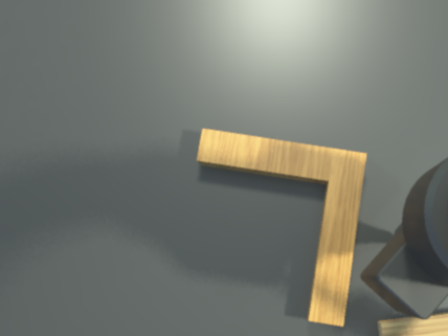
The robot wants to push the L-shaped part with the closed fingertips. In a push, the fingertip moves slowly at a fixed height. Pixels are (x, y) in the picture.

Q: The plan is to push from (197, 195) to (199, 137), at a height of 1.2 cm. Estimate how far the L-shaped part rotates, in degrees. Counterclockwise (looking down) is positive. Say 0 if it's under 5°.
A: -9
